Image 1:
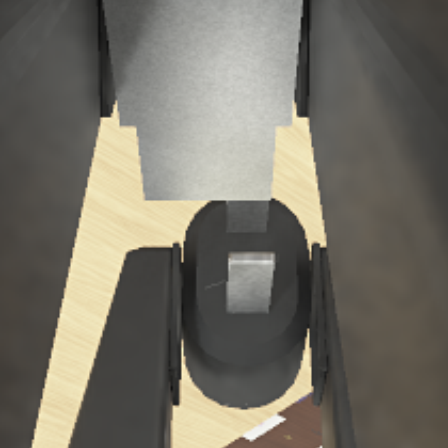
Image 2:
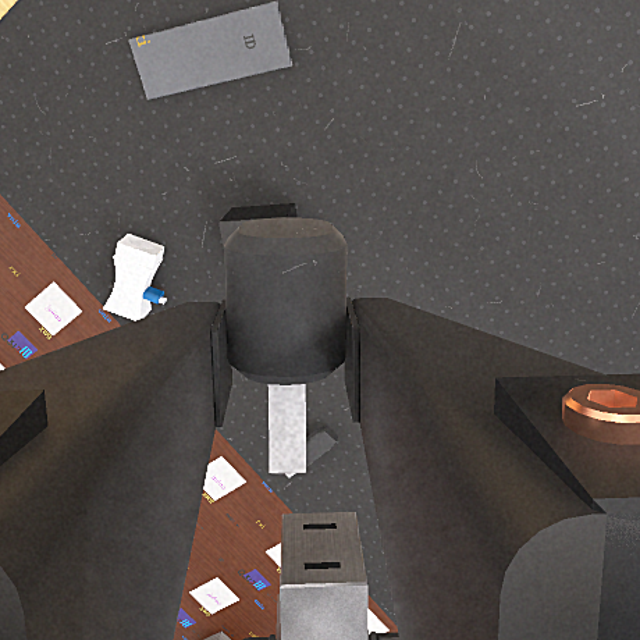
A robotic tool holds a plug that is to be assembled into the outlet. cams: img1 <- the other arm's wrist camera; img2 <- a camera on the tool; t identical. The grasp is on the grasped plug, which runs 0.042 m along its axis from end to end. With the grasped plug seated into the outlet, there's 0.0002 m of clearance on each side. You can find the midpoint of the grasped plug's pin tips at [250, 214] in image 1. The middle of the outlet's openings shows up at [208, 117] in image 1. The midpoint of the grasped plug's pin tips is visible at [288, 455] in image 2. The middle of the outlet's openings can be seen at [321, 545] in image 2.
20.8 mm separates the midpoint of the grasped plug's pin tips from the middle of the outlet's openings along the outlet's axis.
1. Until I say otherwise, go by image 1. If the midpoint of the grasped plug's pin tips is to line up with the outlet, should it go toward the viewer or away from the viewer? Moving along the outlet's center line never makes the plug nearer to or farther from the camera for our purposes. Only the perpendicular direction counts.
away
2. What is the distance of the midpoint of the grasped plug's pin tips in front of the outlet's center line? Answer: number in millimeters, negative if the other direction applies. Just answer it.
3
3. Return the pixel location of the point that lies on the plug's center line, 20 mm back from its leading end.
[246, 272]
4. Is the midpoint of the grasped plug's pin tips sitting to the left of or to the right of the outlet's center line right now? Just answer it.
right
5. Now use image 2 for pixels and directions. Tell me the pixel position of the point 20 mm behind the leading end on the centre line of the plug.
[287, 351]
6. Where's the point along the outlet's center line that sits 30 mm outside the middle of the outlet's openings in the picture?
[318, 400]
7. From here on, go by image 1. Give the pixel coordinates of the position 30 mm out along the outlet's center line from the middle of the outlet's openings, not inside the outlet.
[210, 221]
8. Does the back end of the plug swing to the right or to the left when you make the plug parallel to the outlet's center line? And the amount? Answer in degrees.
1° right
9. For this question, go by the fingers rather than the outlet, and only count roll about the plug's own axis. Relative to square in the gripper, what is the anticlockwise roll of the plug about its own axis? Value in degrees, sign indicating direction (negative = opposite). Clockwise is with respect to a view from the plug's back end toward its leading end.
0
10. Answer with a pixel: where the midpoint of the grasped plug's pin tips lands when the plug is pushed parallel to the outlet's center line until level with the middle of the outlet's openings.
[253, 140]
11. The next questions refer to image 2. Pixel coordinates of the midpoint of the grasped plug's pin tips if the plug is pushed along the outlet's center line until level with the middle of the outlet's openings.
[290, 556]
